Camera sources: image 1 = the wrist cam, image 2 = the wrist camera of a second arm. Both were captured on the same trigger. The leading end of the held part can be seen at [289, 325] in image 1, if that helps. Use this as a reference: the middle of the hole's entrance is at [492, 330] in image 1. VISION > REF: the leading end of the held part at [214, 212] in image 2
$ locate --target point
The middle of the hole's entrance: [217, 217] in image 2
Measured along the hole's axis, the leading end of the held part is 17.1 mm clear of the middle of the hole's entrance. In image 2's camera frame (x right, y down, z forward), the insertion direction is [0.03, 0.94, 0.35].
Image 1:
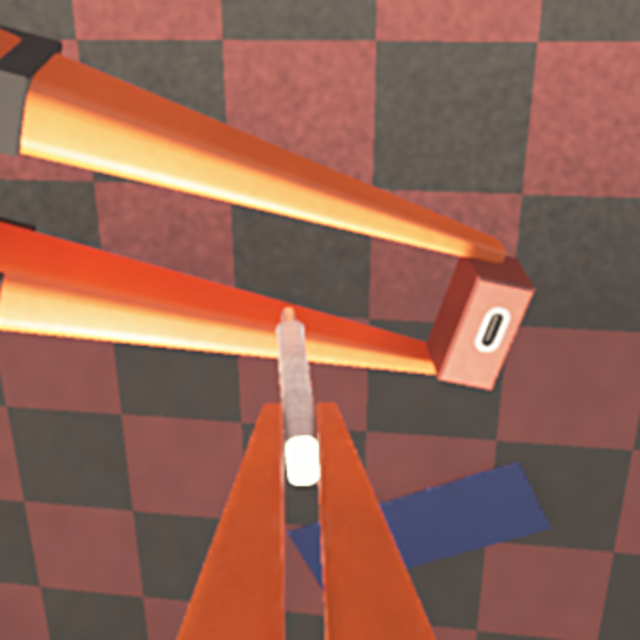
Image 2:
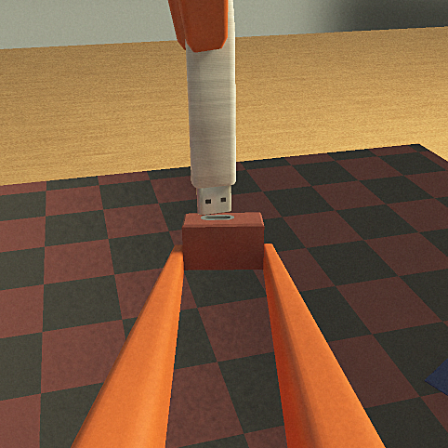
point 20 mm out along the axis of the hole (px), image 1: [514, 377]
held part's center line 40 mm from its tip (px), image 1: [300, 438]
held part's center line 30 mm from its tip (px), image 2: [211, 80]
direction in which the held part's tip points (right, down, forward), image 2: [0.04, 0.93, 0.36]
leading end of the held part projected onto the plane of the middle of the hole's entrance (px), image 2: [215, 277]
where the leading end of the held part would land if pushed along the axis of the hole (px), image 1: [284, 286]

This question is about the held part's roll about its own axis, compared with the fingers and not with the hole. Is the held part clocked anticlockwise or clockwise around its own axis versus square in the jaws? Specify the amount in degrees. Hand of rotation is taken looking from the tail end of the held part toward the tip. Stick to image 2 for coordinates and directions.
anticlockwise, 1.8°

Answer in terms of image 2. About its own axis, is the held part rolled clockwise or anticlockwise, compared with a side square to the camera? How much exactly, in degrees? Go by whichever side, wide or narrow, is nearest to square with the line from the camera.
anticlockwise, 16.9°

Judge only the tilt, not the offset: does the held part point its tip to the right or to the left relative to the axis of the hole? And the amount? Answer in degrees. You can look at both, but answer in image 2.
right, 0.3°

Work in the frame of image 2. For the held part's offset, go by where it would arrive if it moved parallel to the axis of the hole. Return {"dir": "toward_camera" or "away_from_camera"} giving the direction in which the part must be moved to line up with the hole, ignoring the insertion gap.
{"dir": "away_from_camera"}

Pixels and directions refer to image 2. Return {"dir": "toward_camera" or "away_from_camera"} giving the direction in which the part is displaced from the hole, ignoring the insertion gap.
{"dir": "toward_camera"}

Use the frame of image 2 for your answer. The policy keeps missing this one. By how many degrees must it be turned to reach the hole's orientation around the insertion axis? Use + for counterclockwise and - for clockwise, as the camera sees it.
-18.0°

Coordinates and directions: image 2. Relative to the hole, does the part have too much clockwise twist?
No.

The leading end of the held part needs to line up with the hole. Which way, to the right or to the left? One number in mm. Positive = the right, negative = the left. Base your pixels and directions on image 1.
40.4
